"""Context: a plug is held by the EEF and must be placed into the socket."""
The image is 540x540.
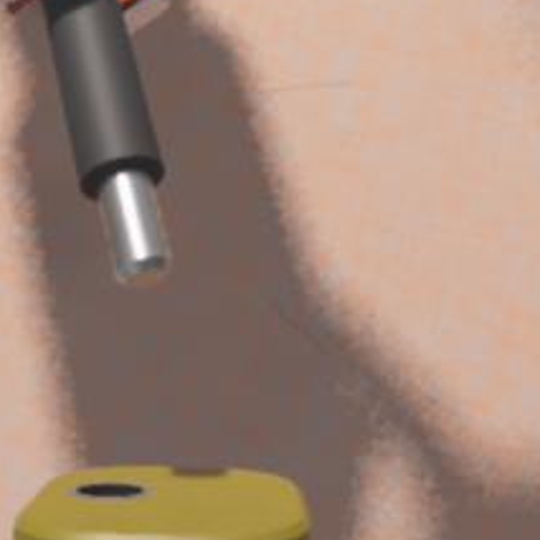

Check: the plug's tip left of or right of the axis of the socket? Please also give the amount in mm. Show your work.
Tip at [146, 278], socket at [110, 490]
Gap along the axis ≈ 19.1 mm
Pushed straight in, it lands at [139, 495]
Its miss has a component of 29.5 px right
Scale that way ≈ 11.05 px/mm
Offset = 29.5 / 11.05 = 2.7 mm
=> 2.7 mm right
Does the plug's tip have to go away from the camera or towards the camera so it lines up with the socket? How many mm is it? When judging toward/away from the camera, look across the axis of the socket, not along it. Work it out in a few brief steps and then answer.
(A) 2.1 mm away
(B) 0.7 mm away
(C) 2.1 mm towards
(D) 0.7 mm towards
Tip at [146, 278], socket at [110, 490]
Gap along the axis ≈ 19.1 mm
Pushed straight in, it lands at [139, 495]
Its miss has a component of 4.9 px towards the camera
Scale that way ≈ 2.29 px/mm
Offset = 4.9 / 2.29 = 2.1 mm
=> A
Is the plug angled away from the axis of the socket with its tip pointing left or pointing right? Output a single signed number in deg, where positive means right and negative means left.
14
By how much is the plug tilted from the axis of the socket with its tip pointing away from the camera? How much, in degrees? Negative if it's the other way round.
-26
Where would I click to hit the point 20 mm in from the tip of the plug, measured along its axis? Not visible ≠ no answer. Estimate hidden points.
[105, 107]
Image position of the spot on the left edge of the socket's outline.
[76, 490]
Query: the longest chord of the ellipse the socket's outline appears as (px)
68
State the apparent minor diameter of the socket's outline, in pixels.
14
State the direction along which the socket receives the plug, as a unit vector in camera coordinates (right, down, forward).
[-0.02, 0.98, -0.20]
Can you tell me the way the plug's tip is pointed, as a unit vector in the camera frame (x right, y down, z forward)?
[0.25, 0.78, -0.57]
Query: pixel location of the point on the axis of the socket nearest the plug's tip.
[118, 277]
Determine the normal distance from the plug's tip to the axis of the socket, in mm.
3.4
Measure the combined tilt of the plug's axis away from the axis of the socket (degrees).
29
